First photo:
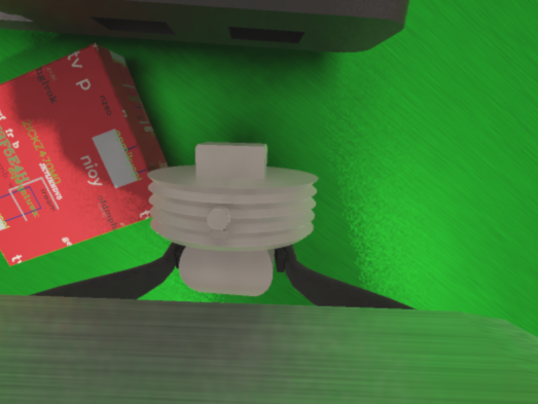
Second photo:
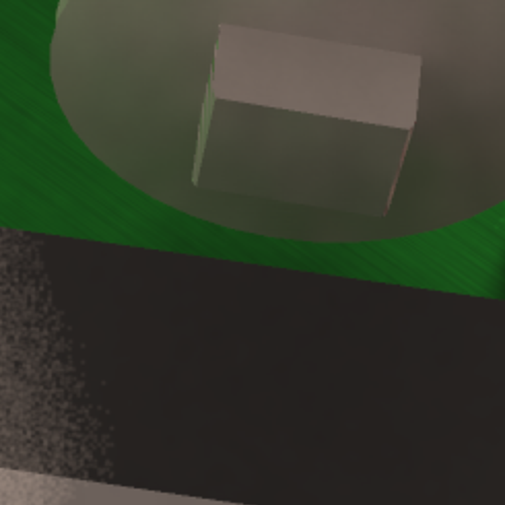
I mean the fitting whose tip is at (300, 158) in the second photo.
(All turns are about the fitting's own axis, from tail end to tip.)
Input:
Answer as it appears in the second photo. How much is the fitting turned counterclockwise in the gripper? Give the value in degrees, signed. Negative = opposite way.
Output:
-5

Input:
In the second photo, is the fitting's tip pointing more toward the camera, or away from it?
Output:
toward

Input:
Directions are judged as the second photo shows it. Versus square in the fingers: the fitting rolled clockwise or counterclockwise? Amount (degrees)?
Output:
5° clockwise
